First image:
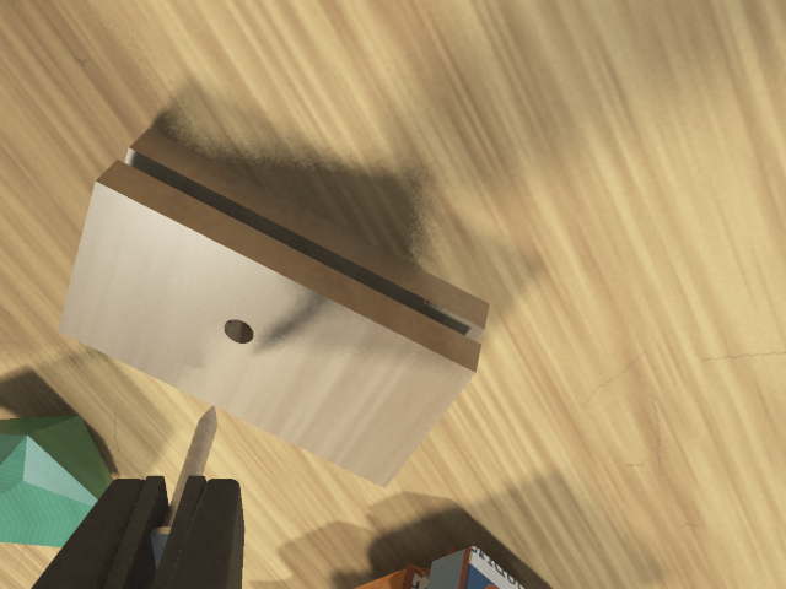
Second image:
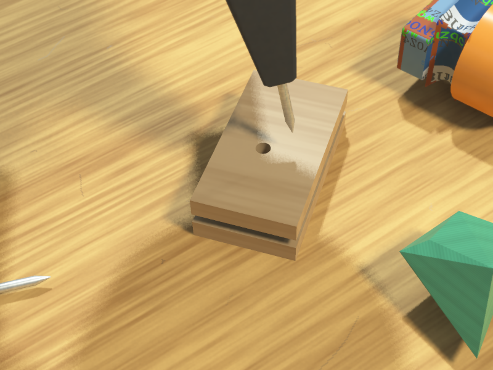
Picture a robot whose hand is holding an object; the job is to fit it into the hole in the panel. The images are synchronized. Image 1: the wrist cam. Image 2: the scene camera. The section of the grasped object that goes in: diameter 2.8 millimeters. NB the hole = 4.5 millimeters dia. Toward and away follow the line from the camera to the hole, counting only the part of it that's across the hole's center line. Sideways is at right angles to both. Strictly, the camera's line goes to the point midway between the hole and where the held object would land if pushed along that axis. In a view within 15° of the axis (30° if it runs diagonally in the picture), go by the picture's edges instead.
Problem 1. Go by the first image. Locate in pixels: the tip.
(213, 406)
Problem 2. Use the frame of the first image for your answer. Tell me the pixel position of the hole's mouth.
(238, 331)
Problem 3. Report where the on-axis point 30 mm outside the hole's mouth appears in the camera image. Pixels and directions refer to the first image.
(146, 495)
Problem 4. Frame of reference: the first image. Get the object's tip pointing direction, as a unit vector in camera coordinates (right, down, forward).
[0.00, -0.47, 0.88]
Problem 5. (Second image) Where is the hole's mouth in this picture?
(263, 148)
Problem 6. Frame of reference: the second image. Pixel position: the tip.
(292, 132)
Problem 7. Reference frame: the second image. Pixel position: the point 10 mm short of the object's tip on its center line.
(286, 103)
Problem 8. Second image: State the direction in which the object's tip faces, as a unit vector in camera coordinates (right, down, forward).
[0.21, 0.77, 0.60]
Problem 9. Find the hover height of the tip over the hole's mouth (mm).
7.5
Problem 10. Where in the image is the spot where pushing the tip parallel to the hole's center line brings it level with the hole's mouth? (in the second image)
(292, 150)
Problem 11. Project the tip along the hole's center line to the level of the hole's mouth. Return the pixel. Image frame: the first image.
(232, 371)
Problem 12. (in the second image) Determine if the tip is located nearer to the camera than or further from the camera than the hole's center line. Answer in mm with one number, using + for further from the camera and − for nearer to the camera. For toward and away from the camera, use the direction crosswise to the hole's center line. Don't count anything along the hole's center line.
-0.8
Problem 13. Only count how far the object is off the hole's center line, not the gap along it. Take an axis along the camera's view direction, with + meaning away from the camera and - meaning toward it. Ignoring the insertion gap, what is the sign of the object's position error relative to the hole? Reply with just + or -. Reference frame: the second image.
-
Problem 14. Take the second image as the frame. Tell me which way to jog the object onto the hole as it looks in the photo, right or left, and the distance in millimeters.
Left, 8.4 millimeters
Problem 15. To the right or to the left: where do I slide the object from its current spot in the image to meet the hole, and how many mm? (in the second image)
To the left, 8.4 mm
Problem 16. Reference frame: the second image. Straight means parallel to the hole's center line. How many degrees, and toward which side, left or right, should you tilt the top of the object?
11 degrees, right
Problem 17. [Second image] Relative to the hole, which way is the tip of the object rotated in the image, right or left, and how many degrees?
Right, 11 degrees
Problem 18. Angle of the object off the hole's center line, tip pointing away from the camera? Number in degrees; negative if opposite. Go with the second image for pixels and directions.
-11
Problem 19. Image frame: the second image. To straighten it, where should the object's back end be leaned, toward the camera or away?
It should be leaned toward the camera.
